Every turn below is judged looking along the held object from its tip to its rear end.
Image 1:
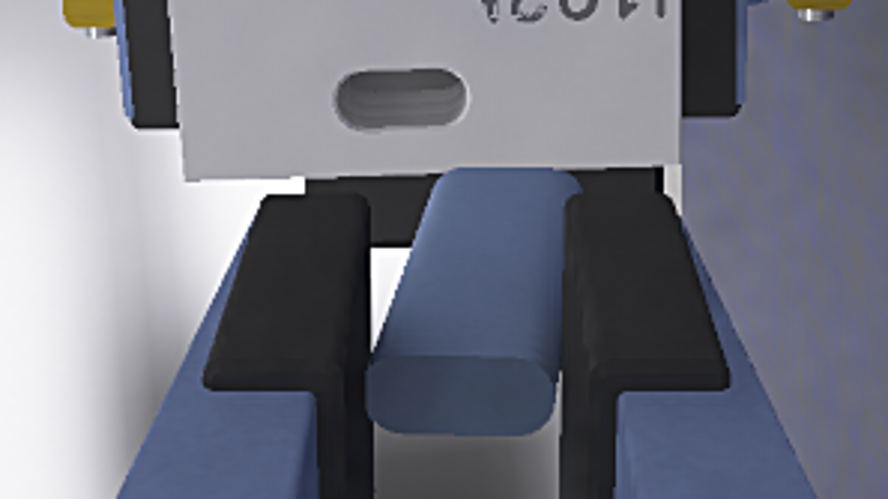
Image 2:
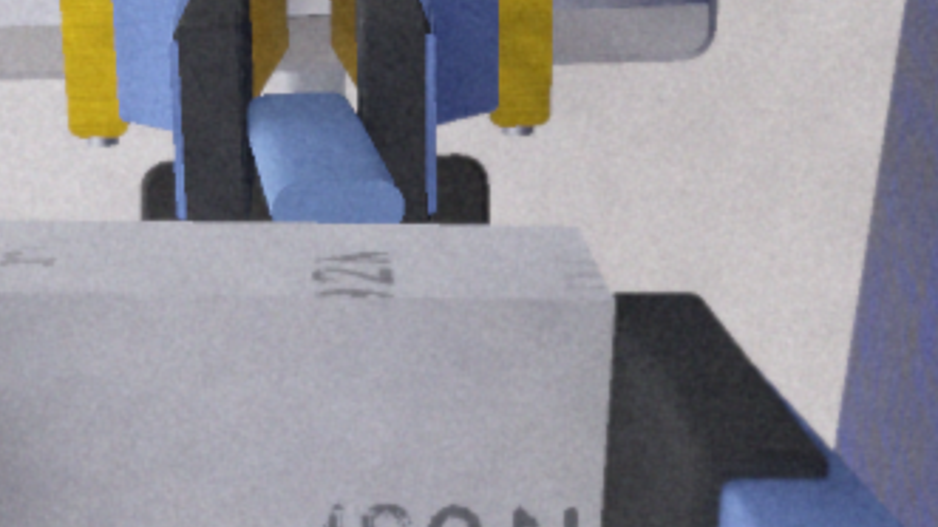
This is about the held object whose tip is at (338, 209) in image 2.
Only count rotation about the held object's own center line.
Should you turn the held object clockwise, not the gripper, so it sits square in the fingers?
no
